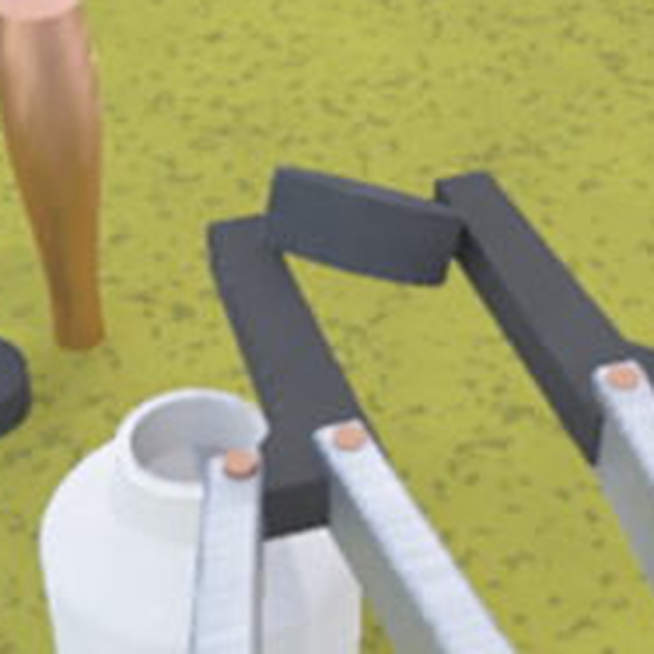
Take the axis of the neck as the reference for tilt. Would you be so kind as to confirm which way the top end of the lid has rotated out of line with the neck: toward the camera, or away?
Away

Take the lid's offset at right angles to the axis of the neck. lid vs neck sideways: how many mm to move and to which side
26.3 mm, left

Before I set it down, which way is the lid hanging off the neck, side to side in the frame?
Right

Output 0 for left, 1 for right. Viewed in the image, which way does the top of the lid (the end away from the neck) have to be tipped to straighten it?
0

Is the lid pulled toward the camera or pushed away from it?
pushed
